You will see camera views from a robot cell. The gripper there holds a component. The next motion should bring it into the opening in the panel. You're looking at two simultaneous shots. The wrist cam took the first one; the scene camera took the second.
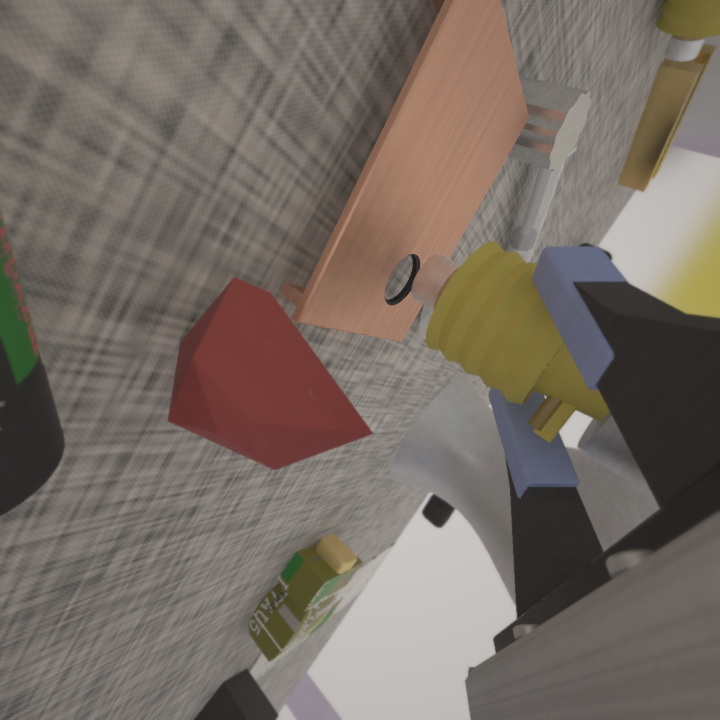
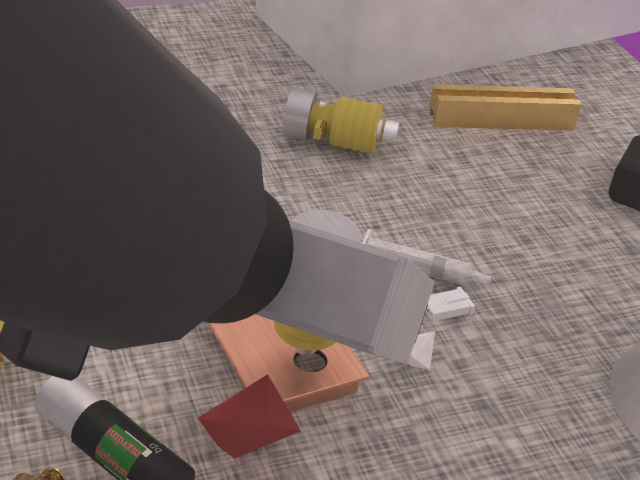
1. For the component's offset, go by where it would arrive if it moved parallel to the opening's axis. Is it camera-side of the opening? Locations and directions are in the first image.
Yes.
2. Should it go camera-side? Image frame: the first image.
No.
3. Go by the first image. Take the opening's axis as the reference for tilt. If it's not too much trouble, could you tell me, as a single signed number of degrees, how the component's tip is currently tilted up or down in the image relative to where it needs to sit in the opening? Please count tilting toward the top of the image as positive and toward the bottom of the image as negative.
+1.8°
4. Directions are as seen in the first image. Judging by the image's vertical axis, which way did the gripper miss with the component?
Up
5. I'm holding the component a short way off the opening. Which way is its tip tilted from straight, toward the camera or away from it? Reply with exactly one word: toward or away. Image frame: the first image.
toward
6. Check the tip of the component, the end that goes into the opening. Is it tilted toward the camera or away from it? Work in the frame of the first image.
Toward the camera
